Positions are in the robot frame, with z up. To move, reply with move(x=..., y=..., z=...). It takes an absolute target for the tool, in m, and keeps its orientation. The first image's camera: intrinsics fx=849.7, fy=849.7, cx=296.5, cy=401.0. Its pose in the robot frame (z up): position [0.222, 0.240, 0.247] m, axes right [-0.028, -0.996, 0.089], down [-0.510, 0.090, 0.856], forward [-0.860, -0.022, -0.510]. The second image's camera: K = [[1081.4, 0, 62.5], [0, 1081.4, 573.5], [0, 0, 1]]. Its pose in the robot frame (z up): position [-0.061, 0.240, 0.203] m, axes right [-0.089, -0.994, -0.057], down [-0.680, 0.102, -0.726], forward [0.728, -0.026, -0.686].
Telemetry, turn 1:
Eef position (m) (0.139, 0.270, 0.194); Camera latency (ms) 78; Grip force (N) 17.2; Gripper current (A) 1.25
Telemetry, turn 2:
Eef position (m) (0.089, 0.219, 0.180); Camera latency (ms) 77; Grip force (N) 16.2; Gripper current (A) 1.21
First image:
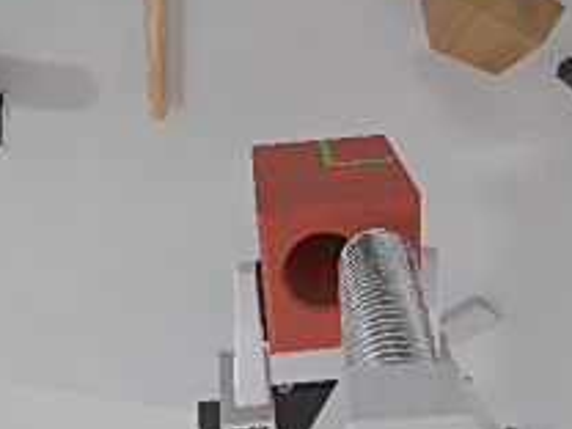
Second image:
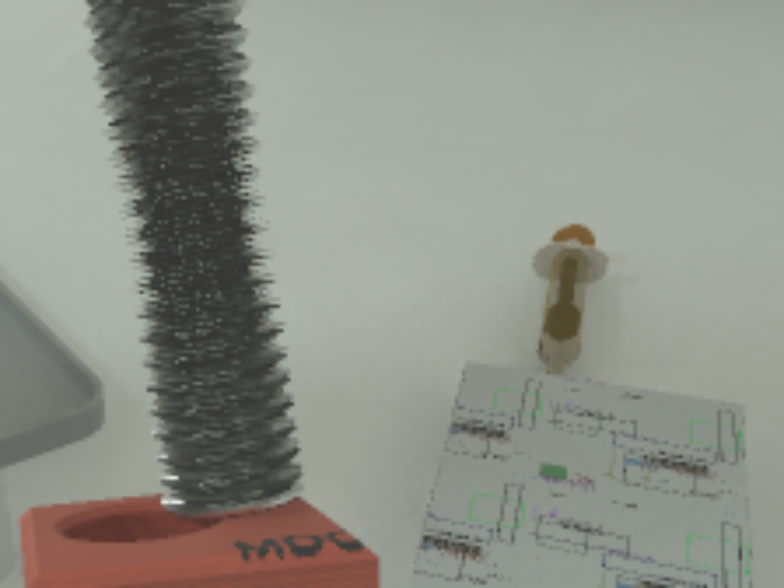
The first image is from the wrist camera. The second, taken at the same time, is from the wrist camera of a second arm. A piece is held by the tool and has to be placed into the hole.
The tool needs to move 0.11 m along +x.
move(x=0.199, y=0.219, z=0.180)

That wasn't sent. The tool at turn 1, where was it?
(0.139, 0.270, 0.194)

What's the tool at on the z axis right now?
0.180 m

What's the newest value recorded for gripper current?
1.21 A

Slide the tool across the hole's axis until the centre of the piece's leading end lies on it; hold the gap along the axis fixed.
move(x=0.087, y=0.232, z=0.181)
